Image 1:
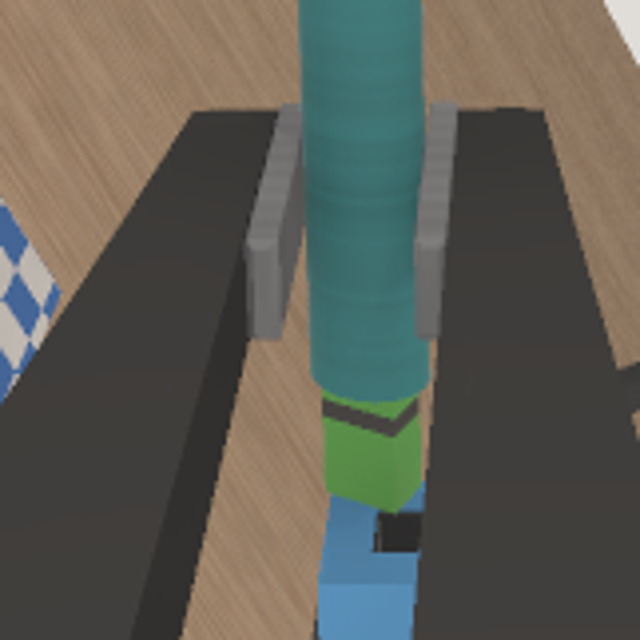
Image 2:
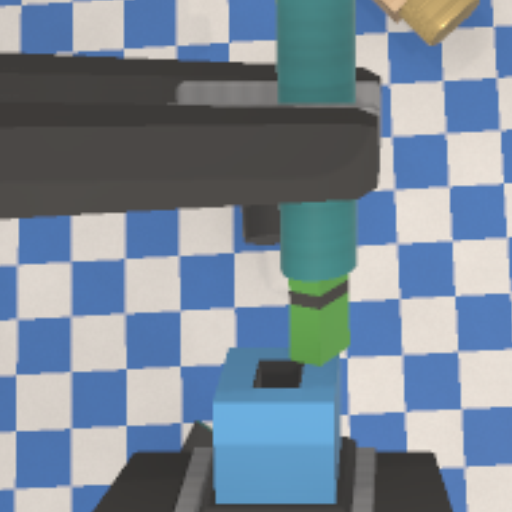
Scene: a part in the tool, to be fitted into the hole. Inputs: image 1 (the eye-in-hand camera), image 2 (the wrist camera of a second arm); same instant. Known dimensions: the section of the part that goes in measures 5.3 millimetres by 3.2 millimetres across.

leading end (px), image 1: (373, 490)
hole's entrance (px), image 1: (425, 530)
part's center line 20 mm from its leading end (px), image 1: (365, 205)
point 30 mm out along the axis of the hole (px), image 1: (415, 86)
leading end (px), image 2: (320, 353)
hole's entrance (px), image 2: (279, 374)
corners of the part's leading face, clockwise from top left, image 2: (290, 360), (320, 341), (349, 347), (320, 367)
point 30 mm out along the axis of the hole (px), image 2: (272, 45)
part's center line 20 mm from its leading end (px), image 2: (317, 143)
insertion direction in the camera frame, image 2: [0.00, 0.97, 0.23]
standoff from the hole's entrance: 0.5 mm
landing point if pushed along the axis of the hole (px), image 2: (320, 358)
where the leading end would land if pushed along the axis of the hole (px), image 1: (373, 497)

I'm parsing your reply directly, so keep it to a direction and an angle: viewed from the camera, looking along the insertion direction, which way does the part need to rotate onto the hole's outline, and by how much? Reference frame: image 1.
counterclockwise 28°

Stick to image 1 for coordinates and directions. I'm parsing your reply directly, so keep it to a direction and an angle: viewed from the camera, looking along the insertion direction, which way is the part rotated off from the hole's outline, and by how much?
clockwise 28°

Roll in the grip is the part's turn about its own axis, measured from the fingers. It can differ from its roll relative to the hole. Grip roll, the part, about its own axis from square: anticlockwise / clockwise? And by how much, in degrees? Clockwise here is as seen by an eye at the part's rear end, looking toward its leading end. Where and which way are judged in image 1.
28° clockwise

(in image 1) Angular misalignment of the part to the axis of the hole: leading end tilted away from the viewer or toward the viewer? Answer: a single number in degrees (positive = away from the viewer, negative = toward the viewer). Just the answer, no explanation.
0

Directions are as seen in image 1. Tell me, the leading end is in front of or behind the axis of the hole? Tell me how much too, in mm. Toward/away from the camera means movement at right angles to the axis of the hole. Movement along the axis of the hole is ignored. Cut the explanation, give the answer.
3.8 mm behind
